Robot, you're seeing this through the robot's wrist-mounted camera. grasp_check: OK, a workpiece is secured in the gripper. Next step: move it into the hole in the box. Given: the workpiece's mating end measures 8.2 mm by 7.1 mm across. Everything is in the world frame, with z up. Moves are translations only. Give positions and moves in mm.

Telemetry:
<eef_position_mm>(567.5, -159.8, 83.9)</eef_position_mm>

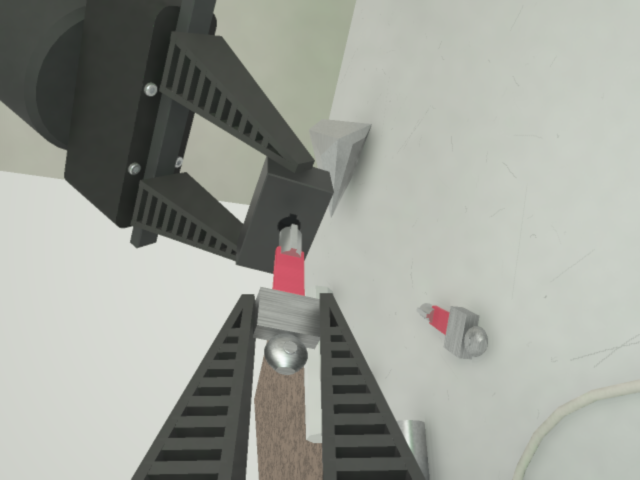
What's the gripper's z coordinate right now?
83.9
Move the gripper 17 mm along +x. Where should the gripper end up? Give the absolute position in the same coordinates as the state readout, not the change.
(584.5, -159.8, 83.9)
